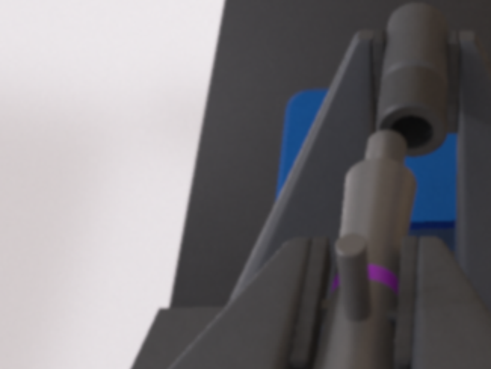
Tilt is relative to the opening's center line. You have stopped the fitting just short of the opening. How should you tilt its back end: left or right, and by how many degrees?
Right, 2°
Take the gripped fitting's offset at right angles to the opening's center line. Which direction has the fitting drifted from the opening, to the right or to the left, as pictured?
It has drifted to the left.
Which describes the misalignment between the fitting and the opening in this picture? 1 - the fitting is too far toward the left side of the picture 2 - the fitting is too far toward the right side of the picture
1
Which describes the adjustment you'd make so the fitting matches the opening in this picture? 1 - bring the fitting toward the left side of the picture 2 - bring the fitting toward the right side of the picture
2
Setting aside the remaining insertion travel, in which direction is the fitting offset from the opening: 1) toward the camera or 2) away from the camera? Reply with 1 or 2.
2
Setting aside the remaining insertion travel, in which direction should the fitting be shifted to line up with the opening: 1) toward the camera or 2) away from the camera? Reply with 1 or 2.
1
